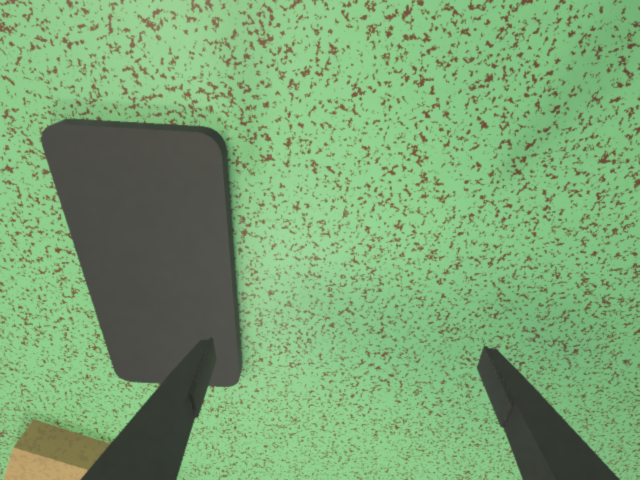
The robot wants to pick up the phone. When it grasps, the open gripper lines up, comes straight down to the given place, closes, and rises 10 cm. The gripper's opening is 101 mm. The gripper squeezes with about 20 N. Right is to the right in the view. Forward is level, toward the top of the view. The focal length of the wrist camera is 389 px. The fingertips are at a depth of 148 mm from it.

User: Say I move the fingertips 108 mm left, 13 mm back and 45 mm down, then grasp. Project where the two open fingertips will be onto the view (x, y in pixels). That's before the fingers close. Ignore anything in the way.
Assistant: (28, 295) and (227, 301)

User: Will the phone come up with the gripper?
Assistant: No

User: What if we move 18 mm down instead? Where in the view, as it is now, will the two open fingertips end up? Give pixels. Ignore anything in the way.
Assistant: (225, 317) and (466, 324)

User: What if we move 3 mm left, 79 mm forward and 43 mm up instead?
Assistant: (80, 216) and (637, 231)

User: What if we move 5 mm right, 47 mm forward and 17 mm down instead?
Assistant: (221, 221) and (505, 228)
